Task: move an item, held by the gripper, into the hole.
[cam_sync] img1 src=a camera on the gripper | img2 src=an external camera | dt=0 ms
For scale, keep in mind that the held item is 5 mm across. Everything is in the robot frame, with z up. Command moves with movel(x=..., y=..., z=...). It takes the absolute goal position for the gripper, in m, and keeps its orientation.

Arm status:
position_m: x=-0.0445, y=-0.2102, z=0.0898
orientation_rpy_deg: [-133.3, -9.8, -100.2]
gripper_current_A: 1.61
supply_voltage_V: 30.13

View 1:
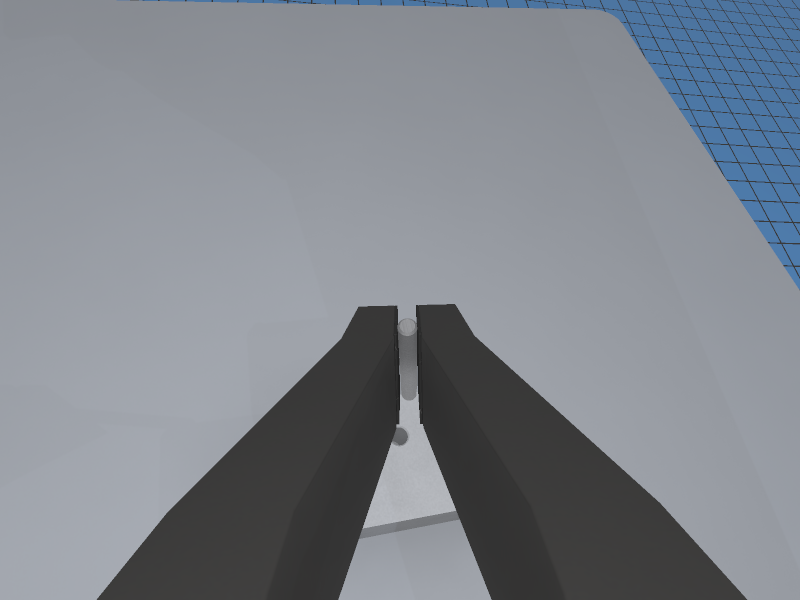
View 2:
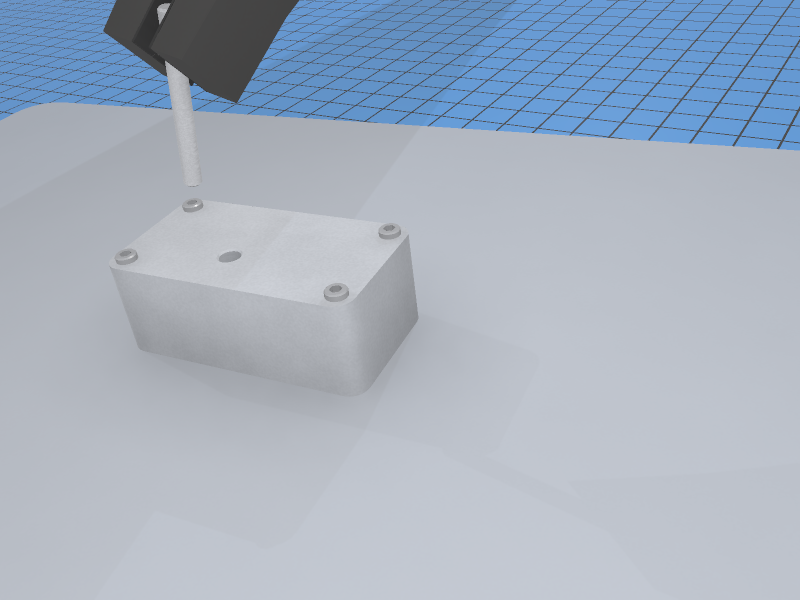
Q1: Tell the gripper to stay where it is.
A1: movel(x=-0.0445, y=-0.2102, z=0.0898)
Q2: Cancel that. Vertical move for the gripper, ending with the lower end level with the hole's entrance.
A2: movel(x=-0.0445, y=-0.2102, z=0.0634)
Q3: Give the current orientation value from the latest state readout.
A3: [-133.3, -9.8, -100.2]
